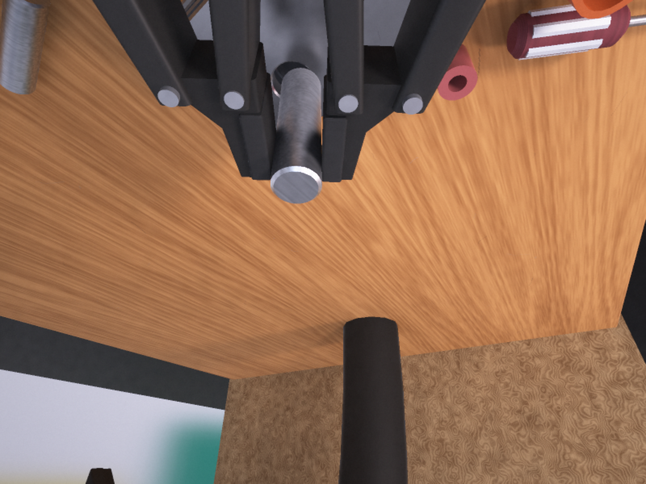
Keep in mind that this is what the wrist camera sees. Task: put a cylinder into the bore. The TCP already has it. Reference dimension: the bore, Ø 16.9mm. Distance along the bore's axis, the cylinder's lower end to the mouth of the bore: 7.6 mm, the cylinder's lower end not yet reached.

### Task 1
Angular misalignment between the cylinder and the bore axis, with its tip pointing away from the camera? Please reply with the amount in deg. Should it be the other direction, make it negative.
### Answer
+3
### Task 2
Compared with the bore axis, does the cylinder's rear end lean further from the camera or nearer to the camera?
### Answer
Nearer
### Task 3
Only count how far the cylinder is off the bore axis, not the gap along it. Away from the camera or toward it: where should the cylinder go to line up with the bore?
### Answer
Away from it
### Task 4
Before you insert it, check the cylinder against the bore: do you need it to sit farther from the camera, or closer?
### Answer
Farther
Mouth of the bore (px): (293, 83)
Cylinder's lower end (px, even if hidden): (301, 86)
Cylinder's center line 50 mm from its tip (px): (296, 177)
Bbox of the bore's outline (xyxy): [272, 62, 314, 101]
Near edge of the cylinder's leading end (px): (303, 69)
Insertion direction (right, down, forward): [0.01, -0.84, 0.55]
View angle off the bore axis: 32°
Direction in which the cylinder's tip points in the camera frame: [-0.01, -0.81, 0.59]
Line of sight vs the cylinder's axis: 30°
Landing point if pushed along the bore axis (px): (302, 74)
